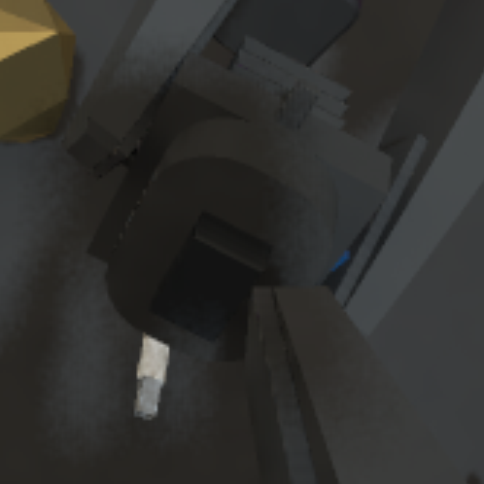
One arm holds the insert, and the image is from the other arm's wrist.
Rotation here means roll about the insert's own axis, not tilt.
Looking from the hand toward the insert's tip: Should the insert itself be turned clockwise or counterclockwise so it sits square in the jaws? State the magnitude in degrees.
Counterclockwise, 13°

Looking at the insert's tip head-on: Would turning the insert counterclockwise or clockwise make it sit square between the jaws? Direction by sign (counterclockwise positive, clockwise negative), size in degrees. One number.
-13

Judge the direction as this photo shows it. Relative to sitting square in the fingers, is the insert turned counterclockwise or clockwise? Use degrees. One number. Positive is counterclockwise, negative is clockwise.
13
